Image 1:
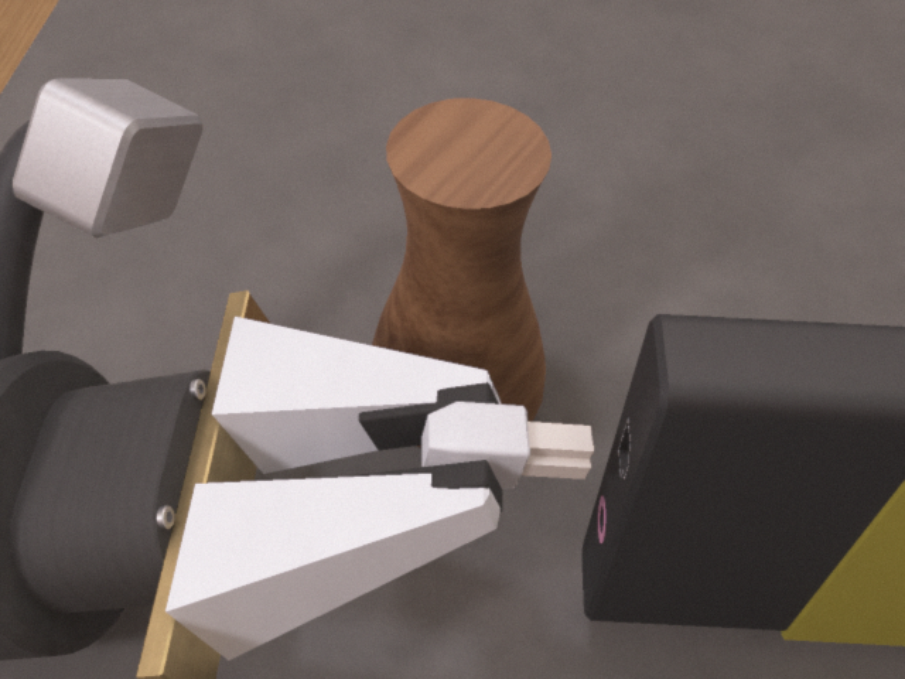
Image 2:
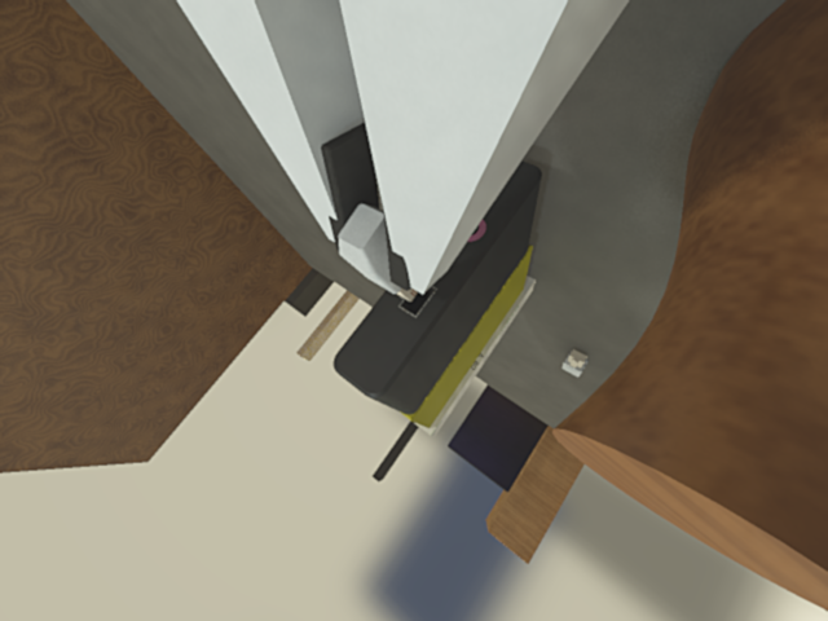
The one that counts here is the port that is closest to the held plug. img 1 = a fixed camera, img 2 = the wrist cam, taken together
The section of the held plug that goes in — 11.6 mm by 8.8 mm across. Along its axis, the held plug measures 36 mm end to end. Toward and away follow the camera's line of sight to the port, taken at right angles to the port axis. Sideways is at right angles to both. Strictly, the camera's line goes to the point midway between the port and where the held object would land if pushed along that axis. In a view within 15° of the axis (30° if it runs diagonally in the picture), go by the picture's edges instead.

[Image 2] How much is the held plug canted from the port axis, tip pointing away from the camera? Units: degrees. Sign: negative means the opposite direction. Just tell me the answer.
1
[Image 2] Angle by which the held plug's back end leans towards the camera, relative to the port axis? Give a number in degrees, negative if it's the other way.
1
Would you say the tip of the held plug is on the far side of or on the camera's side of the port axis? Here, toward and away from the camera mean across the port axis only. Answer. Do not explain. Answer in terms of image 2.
far side
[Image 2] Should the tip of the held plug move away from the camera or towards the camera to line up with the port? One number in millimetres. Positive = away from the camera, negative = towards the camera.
-1
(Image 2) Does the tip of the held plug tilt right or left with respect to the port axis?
right
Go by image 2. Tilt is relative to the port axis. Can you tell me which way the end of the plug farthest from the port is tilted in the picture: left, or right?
Left
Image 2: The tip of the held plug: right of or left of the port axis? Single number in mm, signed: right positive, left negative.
1
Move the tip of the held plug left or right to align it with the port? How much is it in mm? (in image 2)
1 mm left
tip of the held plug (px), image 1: (585, 452)
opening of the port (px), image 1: (624, 448)
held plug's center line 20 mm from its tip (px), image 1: (498, 446)
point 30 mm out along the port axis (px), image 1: (491, 441)
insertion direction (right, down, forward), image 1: [1.00, 0.05, 0.00]
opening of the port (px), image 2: (417, 297)
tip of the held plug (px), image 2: (413, 283)
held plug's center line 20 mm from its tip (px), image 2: (388, 256)
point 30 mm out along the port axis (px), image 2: (397, 252)
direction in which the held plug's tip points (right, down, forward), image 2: [0.33, 0.29, 0.90]
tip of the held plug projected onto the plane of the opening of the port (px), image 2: (417, 294)
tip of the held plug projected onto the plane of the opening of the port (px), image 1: (623, 454)
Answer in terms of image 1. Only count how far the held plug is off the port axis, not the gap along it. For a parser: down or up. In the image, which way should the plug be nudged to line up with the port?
up
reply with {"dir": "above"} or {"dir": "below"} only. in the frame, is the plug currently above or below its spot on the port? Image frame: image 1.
{"dir": "below"}
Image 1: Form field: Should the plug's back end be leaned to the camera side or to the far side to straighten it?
The back end should be leaned 9° to the far side.
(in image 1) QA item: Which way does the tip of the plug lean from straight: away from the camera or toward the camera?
The tip leans 9° away from the camera.
